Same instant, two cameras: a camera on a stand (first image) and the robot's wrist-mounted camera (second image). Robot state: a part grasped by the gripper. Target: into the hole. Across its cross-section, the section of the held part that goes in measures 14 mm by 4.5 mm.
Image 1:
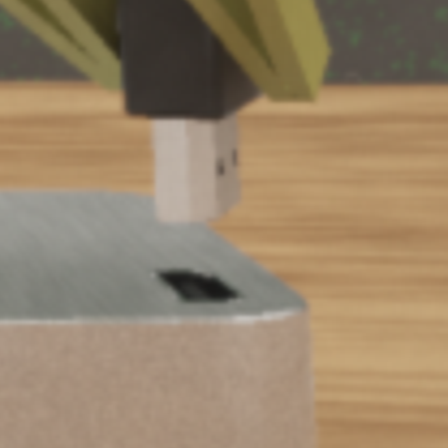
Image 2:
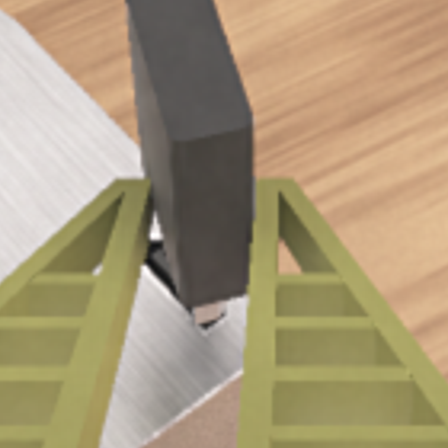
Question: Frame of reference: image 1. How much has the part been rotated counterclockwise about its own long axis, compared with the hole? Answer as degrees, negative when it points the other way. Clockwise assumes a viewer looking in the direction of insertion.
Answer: -24

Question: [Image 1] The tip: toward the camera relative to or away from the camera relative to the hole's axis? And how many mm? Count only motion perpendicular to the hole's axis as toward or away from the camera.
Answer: toward, 4 mm

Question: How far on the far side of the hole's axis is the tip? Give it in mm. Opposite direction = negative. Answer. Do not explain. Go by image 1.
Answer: -4

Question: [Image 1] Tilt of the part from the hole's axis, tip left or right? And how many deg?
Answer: 0°

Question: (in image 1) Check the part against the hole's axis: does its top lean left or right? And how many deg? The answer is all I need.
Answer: 0°
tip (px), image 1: [202, 211]
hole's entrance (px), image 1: [198, 286]
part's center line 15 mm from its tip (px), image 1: [195, 34]
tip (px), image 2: [199, 269]
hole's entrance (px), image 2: [183, 279]
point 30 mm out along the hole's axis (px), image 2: [170, 127]
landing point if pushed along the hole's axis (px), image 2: [202, 300]
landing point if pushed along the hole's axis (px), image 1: [206, 294]

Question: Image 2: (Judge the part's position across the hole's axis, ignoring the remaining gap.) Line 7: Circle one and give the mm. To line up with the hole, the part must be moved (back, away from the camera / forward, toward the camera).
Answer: Back, away from the camera, 3 mm

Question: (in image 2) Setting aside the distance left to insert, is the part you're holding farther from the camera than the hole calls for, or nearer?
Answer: Nearer
